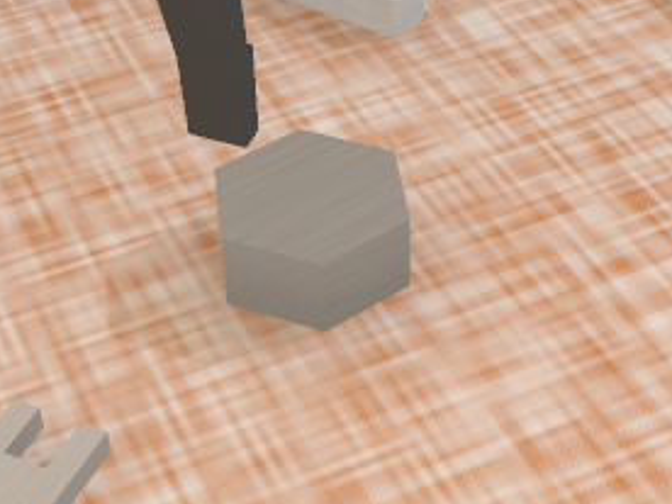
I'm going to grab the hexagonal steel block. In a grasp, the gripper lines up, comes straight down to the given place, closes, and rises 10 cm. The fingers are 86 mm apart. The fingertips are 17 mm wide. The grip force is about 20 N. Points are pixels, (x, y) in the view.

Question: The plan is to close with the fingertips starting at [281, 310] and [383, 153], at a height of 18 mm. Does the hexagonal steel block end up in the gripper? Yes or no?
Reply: Yes
